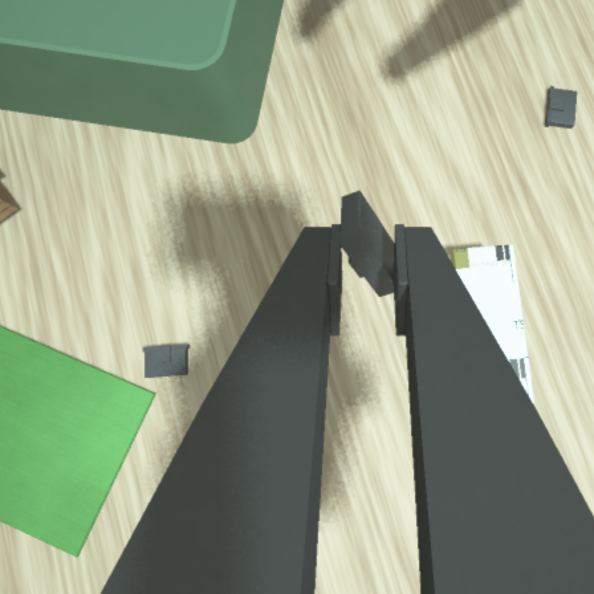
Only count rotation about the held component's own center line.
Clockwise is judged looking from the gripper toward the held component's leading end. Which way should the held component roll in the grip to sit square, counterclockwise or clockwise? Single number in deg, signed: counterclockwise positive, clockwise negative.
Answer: -25.7

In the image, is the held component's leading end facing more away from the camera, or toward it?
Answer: Away

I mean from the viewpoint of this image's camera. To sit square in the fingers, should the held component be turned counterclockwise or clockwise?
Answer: Clockwise

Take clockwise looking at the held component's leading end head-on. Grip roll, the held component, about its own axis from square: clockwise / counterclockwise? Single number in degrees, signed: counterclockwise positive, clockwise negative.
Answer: -25.7

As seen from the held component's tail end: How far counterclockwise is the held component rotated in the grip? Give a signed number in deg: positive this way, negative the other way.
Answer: 25.7
